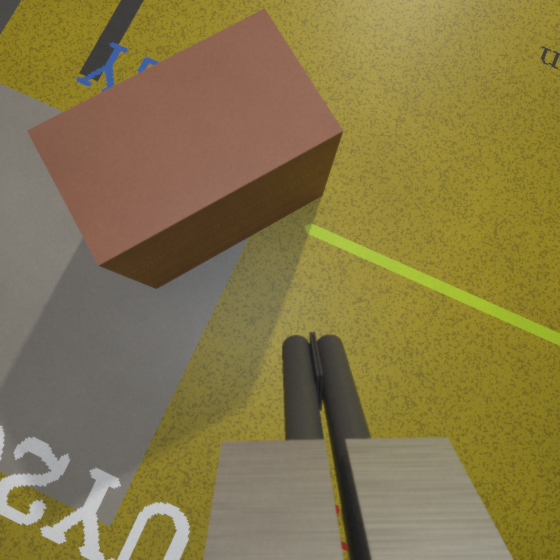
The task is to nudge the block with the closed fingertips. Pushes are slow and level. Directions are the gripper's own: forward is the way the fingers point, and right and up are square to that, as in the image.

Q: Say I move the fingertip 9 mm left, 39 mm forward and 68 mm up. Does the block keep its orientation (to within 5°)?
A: No
